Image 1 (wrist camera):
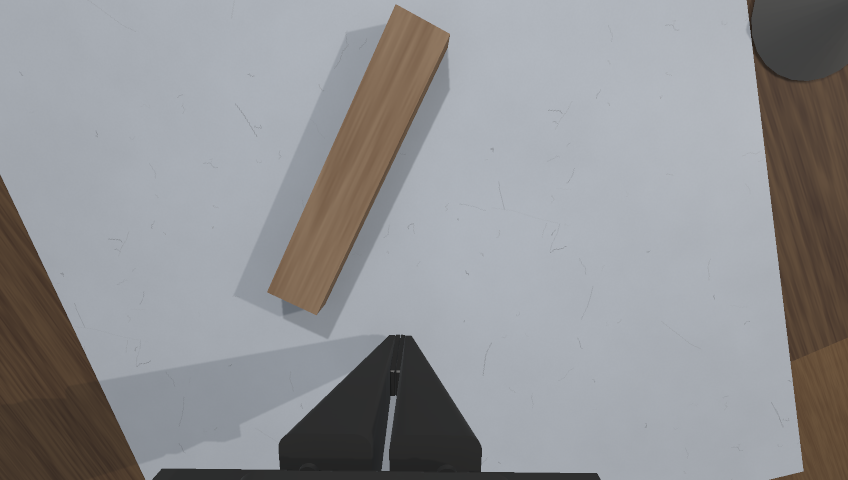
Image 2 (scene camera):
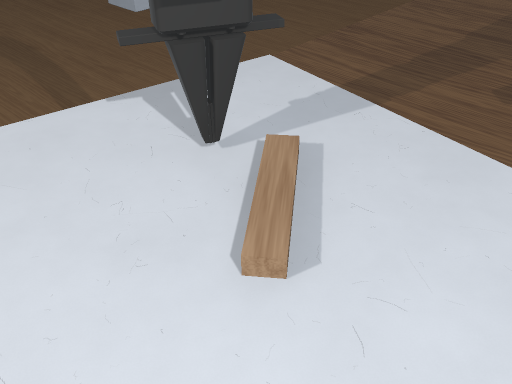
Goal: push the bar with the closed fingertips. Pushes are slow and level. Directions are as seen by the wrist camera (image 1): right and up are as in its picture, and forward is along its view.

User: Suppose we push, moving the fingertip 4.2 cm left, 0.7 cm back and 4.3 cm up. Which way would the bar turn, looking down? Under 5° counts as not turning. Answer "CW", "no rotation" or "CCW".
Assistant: CW

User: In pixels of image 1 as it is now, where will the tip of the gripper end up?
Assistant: [312, 260]

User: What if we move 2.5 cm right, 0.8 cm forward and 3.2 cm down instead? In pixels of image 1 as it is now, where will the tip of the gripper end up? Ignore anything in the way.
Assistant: [448, 401]
